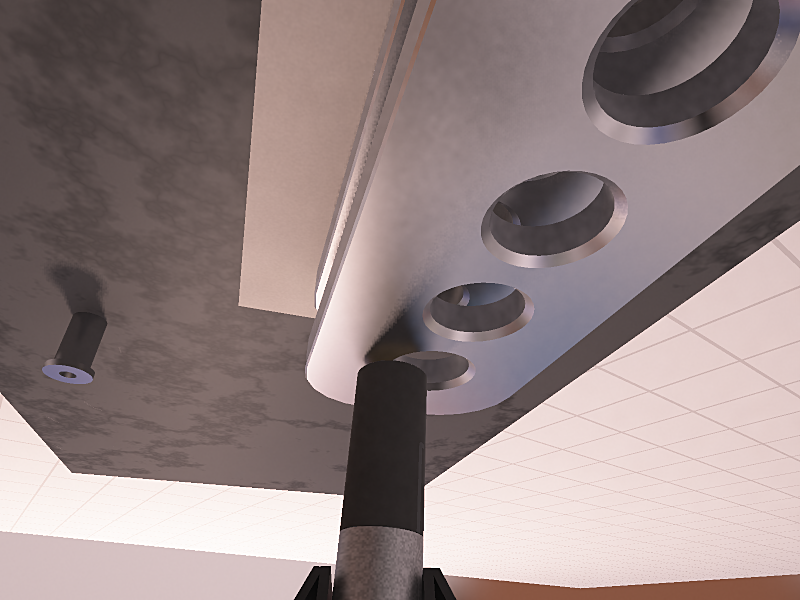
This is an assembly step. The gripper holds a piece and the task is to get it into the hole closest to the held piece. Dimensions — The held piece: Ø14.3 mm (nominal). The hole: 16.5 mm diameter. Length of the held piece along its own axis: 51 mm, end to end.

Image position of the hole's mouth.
(430, 372)
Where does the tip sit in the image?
(392, 376)
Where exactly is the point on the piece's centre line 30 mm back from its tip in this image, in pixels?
(381, 533)
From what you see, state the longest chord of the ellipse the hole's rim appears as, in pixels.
78 px
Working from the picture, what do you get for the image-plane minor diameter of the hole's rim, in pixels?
34 px
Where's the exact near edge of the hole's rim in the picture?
(431, 354)
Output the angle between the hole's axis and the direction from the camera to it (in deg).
64 deg
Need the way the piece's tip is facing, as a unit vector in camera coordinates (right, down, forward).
[0.06, -0.80, 0.59]
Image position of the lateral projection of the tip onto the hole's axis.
(430, 381)
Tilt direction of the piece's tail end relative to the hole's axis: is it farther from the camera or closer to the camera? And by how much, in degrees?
closer, 3 deg
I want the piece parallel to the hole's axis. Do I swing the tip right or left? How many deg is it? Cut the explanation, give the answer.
left, 2 deg
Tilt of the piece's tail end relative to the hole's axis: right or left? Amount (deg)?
left, 2 deg
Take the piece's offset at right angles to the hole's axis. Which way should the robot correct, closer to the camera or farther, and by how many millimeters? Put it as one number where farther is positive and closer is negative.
+2.5 mm
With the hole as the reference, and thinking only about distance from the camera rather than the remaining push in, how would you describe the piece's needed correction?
Further from the camera
